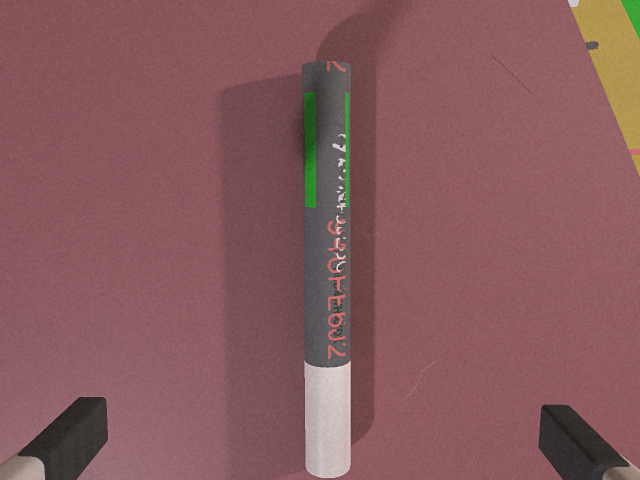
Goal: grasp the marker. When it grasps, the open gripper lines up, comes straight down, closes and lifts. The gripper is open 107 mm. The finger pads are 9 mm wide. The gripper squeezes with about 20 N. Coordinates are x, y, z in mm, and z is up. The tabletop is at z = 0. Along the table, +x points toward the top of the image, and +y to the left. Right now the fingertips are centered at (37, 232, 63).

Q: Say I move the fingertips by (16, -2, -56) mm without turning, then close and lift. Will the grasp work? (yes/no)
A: yes

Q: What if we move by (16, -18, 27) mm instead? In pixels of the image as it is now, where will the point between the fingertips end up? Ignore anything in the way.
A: (415, 412)

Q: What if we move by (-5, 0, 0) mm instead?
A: (322, 440)

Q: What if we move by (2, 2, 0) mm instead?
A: (315, 415)

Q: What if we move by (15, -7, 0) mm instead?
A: (351, 366)

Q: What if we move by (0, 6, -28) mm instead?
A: (303, 378)

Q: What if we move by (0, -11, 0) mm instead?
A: (365, 423)
